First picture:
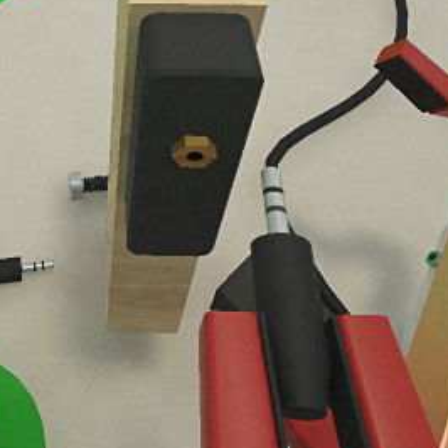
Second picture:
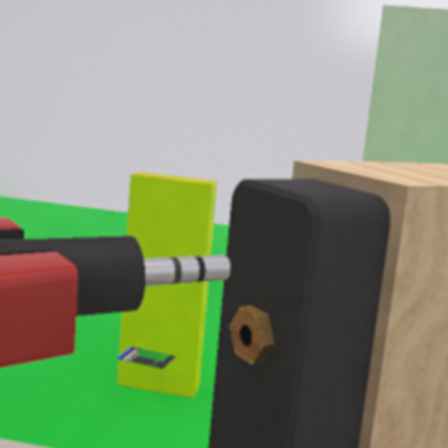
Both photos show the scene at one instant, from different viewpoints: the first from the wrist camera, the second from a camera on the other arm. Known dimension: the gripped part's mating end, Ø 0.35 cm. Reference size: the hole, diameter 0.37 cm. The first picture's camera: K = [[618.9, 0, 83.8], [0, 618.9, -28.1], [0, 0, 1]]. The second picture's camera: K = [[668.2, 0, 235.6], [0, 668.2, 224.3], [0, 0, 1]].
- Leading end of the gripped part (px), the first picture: (270, 170)
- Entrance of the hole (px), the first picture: (194, 156)
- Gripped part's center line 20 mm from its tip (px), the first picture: (285, 284)
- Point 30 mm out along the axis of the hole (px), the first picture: (214, 306)
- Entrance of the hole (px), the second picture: (246, 335)
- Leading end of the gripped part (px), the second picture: (227, 267)
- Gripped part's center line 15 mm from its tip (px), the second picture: (124, 273)
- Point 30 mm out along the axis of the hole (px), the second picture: (72, 363)
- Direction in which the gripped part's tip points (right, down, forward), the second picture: [0.87, -0.02, 0.50]
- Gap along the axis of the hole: 12.5 mm
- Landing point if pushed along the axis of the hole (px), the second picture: (296, 261)
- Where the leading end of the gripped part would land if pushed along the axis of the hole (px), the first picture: (257, 113)

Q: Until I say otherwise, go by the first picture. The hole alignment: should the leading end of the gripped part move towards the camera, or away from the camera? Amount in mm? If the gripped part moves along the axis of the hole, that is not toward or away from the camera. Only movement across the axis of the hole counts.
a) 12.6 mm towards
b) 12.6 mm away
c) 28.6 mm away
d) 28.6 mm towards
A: b

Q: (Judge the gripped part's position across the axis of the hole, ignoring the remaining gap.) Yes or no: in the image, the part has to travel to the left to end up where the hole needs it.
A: Yes

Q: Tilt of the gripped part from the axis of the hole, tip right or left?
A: Right
